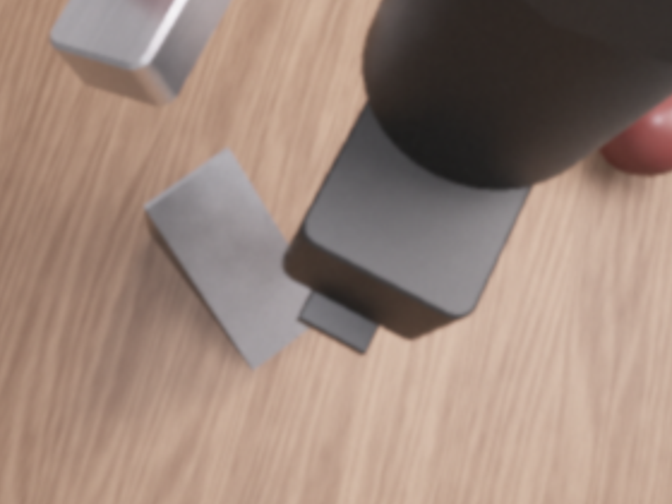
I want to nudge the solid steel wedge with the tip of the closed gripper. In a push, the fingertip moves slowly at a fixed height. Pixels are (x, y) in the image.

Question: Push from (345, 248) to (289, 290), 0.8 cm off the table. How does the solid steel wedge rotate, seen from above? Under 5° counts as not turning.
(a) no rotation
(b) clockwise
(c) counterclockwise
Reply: b
